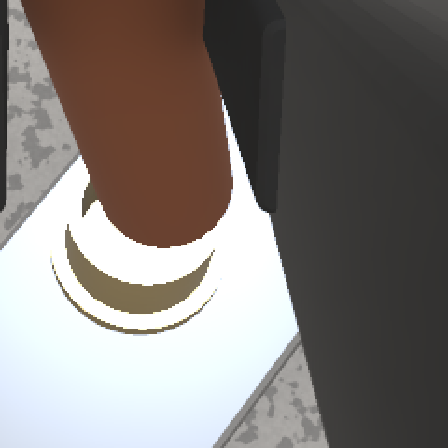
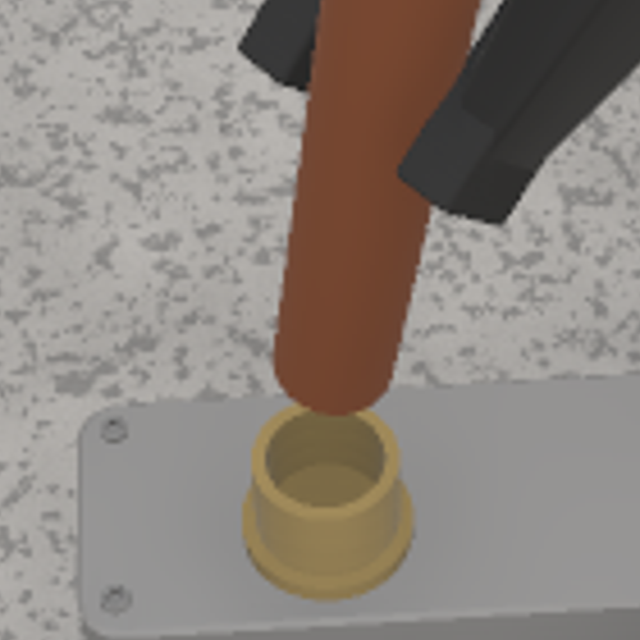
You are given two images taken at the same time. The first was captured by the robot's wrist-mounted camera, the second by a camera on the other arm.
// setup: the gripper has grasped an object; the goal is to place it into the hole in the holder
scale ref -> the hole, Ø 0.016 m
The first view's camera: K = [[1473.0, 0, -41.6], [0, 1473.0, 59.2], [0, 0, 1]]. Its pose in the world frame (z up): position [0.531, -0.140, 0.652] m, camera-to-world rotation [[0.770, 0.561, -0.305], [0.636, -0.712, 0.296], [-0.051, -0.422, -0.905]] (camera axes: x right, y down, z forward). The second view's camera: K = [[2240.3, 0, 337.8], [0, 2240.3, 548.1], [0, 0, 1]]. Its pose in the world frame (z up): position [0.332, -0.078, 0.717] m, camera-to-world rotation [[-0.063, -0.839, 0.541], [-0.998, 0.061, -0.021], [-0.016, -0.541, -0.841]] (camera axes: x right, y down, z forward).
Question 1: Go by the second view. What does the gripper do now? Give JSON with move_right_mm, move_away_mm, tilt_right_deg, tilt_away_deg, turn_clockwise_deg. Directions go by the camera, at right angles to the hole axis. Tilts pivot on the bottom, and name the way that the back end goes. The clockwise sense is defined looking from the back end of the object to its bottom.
{"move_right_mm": -1.4, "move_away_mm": -2.7, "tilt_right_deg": -6, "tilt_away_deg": 7, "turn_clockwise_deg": 0}
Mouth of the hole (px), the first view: (144, 208)
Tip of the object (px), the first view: (164, 183)
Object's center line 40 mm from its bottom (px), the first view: (125, 35)
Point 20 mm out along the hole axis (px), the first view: (155, 151)
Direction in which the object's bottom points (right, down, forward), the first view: [0.21, 0.41, 0.89]
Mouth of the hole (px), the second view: (325, 457)
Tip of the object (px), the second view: (333, 361)
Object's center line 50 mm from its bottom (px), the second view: (377, 122)
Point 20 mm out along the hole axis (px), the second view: (322, 365)
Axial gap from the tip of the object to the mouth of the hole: 17.2 mm
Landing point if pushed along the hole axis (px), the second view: (335, 440)
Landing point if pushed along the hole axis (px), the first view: (154, 230)
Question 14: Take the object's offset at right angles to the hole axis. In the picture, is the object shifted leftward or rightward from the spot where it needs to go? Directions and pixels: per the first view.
It's shifted rightward.
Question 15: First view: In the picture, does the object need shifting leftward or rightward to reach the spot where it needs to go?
It needs shifting leftward.
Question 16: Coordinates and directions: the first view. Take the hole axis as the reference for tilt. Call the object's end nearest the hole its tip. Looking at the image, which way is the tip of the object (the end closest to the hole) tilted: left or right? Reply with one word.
right
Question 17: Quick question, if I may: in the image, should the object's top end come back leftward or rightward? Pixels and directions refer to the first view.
It should come back 9° rightward.
